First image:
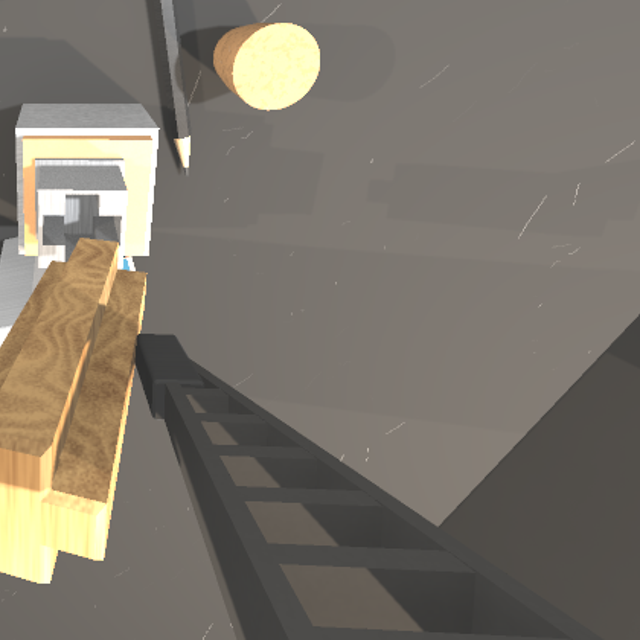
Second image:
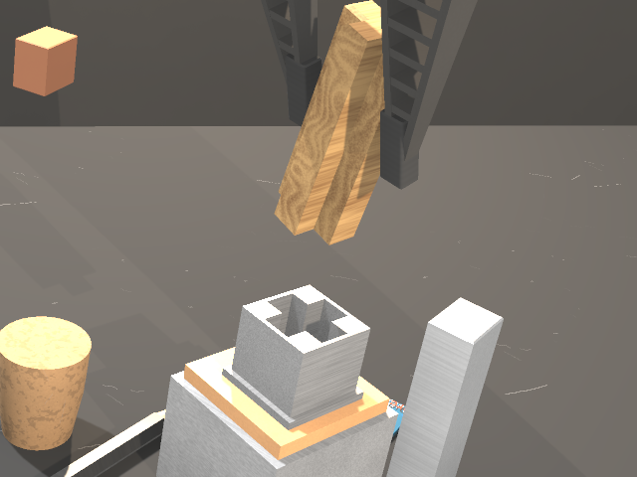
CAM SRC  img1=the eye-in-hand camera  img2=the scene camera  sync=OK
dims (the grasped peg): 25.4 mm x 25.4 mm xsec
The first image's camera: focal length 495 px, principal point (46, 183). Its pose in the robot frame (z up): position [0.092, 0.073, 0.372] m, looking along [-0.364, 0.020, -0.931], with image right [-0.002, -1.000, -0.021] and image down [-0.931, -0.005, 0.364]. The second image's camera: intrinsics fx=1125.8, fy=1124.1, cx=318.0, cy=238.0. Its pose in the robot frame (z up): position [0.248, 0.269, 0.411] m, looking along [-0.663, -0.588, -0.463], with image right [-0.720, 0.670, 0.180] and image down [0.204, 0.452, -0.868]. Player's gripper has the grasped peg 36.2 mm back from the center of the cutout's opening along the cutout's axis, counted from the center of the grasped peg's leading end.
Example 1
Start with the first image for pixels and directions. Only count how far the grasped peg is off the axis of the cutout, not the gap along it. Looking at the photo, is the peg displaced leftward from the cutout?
No
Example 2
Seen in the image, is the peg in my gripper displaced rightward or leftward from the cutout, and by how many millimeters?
Rightward, 3.1 mm
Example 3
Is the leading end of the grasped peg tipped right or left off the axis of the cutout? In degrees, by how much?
Right, 13 deg
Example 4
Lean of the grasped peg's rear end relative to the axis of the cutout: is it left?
Yes
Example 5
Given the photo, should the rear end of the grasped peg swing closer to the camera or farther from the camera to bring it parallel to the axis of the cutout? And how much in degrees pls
Farther, 6 deg
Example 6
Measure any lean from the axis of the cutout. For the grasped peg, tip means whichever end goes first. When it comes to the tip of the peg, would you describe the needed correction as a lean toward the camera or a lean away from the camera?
Toward
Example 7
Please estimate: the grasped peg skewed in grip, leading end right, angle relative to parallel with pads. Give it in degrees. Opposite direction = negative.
13
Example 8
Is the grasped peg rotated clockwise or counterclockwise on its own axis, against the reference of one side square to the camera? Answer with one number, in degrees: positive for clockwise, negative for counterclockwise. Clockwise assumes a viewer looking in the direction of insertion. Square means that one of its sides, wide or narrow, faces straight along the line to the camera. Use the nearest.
-15
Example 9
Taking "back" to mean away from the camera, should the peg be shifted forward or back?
back
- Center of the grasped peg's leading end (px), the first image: (98, 281)
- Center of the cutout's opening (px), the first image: (81, 230)
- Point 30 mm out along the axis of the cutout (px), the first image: (86, 278)
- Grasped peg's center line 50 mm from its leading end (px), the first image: (50, 413)
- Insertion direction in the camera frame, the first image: [0.02, -0.36, 0.93]
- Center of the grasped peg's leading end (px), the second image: (314, 216)
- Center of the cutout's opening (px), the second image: (306, 317)
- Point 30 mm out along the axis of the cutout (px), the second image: (323, 236)
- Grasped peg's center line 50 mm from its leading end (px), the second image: (365, 86)
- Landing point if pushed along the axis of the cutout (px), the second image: (294, 315)
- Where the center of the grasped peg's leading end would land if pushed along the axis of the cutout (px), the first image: (90, 222)
